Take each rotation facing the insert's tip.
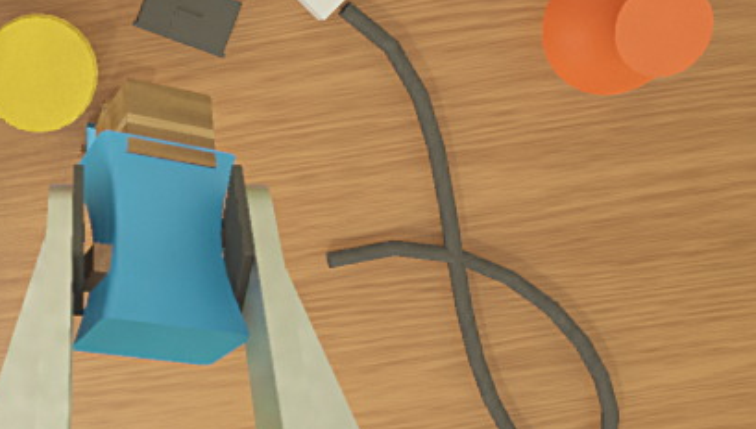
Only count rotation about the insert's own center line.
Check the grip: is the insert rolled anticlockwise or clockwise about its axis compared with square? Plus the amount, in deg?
20 degrees anticlockwise
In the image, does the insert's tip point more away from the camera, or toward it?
Away
